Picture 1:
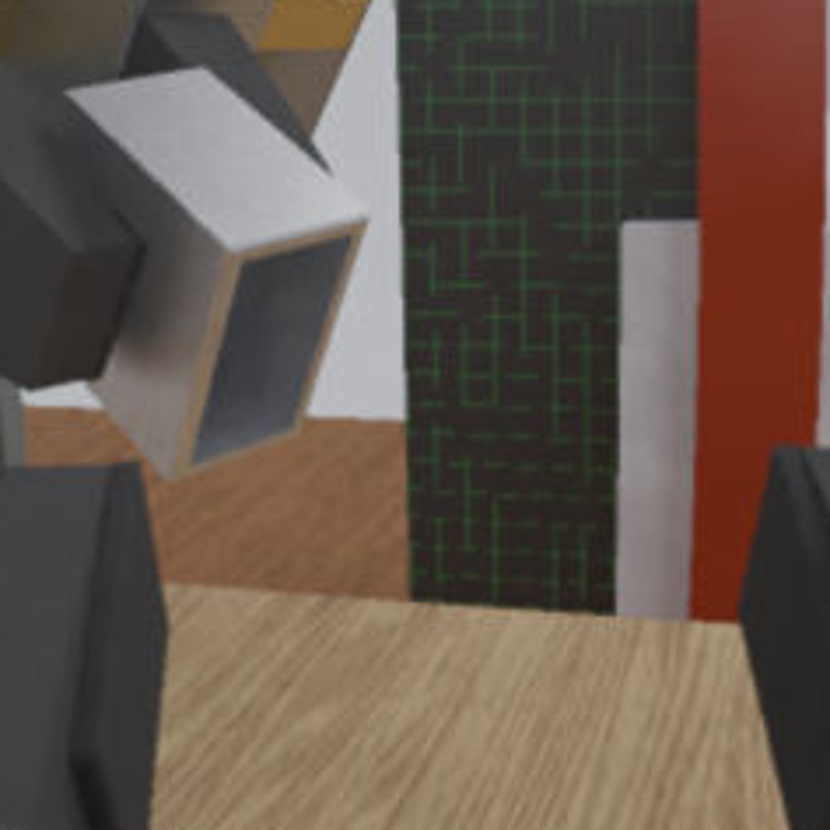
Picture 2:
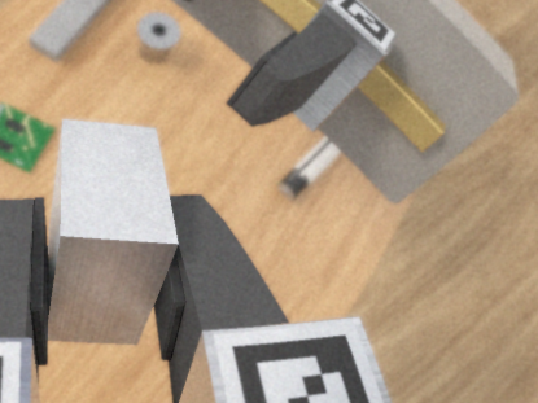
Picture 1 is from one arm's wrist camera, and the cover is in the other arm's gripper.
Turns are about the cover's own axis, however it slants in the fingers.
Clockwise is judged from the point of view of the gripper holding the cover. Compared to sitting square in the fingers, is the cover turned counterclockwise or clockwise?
clockwise

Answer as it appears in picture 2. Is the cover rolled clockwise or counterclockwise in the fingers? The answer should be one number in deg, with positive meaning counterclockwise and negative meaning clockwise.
-7
